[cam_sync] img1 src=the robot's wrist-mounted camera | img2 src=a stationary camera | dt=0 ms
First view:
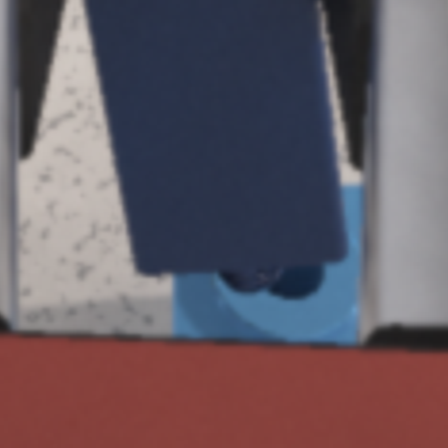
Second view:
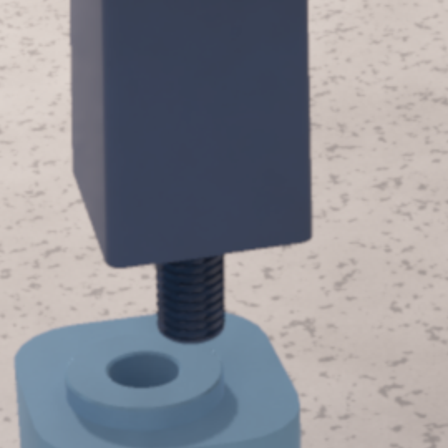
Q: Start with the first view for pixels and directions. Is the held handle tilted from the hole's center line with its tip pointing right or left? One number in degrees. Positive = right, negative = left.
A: 7
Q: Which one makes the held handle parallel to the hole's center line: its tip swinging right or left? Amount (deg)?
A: Left, 7°
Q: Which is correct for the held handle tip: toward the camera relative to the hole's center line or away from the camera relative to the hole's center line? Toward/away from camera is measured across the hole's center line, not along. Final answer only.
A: Toward
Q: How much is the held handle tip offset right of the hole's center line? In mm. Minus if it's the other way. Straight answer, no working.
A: -6
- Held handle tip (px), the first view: [248, 265]
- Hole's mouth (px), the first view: [289, 267]
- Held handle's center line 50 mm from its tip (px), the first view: [214, 43]
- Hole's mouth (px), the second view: [143, 369]
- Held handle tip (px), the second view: [191, 326]
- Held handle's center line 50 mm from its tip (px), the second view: [185, 21]
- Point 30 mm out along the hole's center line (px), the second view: [135, 187]
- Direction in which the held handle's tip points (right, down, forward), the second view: [0.14, 0.81, 0.57]
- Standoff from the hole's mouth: 10 mm
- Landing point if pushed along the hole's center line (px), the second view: [193, 386]
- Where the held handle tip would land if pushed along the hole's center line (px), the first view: [246, 302]
